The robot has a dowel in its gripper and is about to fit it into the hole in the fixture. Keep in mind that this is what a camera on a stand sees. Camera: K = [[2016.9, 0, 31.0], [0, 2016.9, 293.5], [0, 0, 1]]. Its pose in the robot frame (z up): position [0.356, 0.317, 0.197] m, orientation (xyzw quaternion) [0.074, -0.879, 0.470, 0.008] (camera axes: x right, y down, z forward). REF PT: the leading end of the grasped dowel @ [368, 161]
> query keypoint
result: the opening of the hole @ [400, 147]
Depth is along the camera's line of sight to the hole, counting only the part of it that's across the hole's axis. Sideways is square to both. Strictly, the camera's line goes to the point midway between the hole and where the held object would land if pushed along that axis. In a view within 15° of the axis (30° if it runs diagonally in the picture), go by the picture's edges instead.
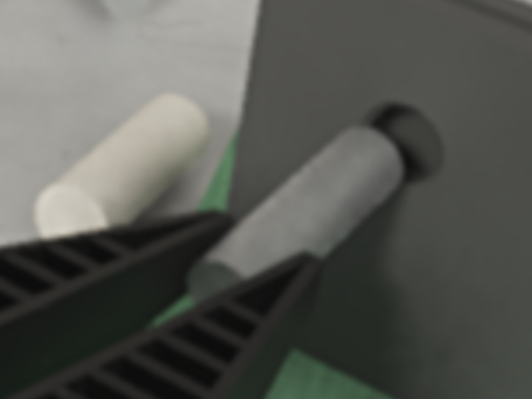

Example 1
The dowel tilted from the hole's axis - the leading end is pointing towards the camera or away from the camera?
towards

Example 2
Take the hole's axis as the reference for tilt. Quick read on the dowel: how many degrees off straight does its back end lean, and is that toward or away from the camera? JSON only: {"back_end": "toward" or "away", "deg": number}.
{"back_end": "away", "deg": 3.3}

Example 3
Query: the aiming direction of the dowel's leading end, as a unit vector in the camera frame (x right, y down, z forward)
[0.60, -0.50, 0.63]

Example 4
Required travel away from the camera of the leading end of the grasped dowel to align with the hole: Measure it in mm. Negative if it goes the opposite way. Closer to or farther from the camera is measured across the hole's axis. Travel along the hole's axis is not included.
-3.4

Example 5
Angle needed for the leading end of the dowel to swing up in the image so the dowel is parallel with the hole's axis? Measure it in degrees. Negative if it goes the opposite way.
-6.4

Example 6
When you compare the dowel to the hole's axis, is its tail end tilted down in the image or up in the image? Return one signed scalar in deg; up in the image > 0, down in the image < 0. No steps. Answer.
-6.4

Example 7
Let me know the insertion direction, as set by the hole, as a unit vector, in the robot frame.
[-0.54, -0.84, 0.00]

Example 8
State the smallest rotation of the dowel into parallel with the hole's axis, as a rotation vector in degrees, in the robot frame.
[6, -4, -3]

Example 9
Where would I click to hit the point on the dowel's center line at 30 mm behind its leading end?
[266, 255]

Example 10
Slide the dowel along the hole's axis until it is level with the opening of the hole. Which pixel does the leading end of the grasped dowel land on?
[382, 151]

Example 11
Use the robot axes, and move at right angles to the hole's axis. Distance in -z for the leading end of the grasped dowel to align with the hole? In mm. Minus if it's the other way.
-2.0

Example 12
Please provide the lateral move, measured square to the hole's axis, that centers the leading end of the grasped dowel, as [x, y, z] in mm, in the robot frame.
[-2.4, 1.6, 2.0]

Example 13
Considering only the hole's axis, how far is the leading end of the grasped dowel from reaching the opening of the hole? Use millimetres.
4.2 mm

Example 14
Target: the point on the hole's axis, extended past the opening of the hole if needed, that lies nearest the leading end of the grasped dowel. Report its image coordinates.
[386, 157]

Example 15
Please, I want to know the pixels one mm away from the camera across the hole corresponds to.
5.2
